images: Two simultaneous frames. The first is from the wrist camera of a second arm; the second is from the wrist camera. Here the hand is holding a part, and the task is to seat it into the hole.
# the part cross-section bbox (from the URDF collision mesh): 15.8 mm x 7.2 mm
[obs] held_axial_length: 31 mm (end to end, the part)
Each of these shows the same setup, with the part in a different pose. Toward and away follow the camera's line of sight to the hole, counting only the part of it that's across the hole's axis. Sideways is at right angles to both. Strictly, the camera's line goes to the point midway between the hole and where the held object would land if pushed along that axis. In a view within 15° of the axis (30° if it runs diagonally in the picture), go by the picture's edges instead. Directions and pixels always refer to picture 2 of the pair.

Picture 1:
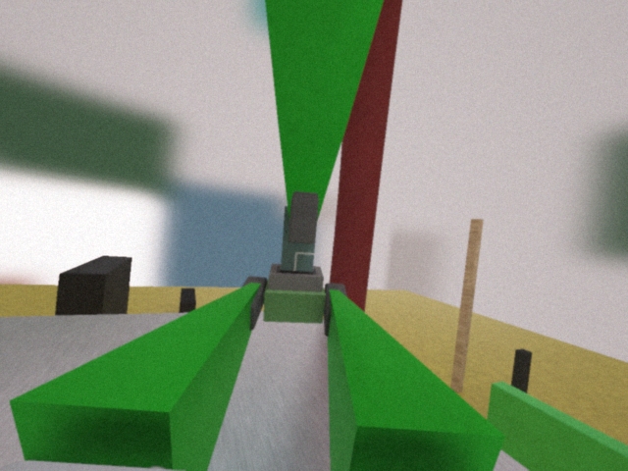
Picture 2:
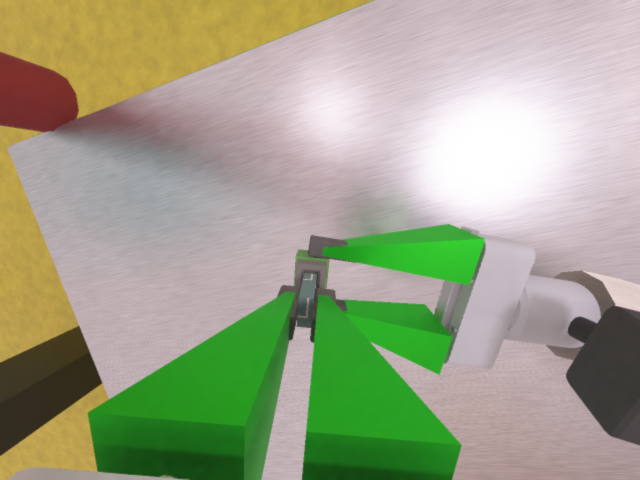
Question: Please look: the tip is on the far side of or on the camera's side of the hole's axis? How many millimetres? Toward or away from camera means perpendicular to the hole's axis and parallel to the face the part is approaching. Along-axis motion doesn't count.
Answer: 0.0 mm
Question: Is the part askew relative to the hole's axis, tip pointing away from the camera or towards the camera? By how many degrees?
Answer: 0°
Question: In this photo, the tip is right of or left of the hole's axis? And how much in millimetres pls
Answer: 0.0 mm
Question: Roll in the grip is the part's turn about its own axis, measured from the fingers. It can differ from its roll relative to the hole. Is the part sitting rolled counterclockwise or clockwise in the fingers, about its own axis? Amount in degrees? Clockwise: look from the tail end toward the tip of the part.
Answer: 0°
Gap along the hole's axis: 0.8 mm

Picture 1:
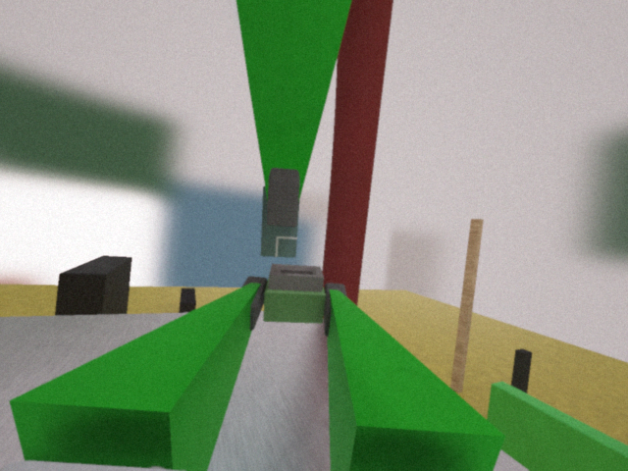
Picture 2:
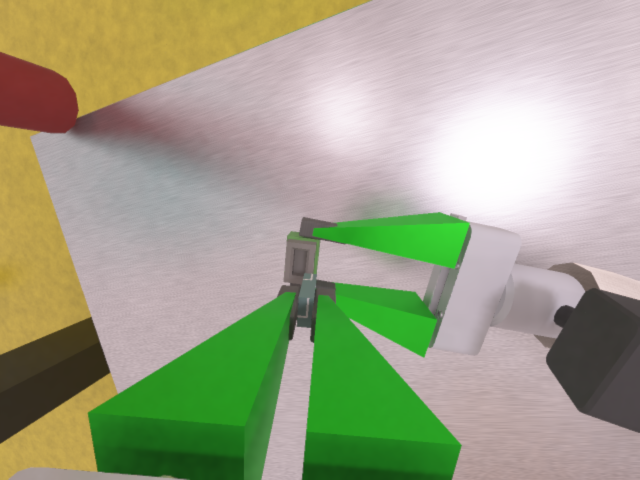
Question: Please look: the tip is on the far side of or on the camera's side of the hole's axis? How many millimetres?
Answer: Far side, 6.9 mm
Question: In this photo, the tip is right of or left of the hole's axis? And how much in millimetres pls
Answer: Right, 10.5 mm
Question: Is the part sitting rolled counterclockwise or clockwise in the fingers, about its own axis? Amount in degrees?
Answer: 0°
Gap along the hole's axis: 9.9 mm

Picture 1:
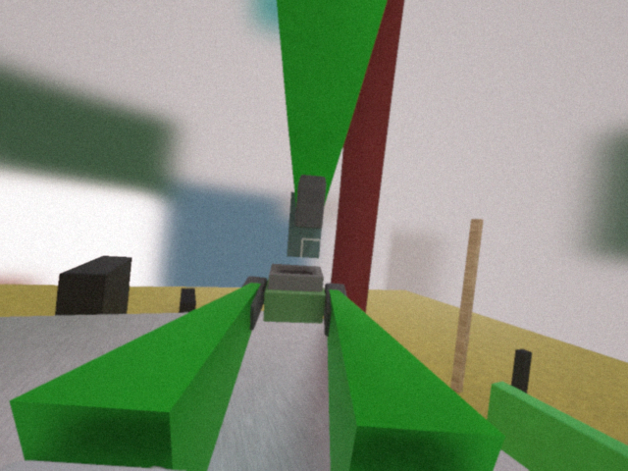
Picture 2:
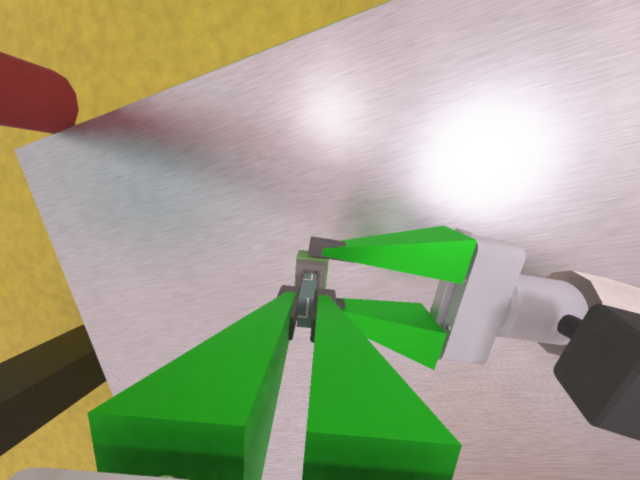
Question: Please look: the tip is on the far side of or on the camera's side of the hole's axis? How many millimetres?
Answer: Camera's side, 2.5 mm
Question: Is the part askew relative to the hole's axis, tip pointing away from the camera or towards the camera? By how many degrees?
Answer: 0°
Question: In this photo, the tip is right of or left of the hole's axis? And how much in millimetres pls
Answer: Right, 0.2 mm
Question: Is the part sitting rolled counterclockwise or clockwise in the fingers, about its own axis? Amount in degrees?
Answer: 0°
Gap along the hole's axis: 8.0 mm
